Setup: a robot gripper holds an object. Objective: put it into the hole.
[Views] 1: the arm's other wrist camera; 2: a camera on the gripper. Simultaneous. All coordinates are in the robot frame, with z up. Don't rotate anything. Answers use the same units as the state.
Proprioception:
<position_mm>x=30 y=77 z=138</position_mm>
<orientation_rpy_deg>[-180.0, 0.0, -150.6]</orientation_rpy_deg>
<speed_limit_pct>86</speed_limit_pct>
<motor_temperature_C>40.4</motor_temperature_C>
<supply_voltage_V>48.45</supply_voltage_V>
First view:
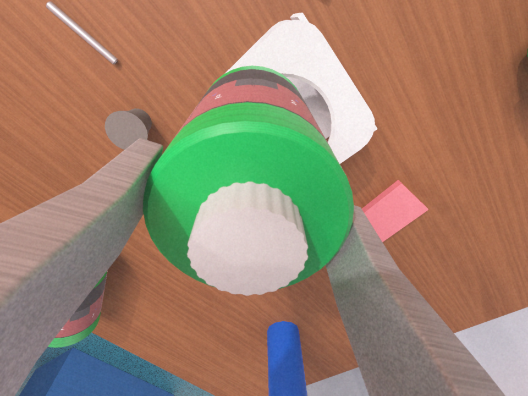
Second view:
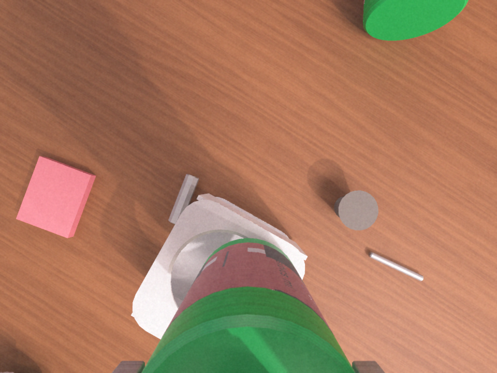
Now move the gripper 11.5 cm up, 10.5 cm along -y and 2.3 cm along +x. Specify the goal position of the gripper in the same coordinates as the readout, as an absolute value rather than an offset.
x=53 y=-28 z=253
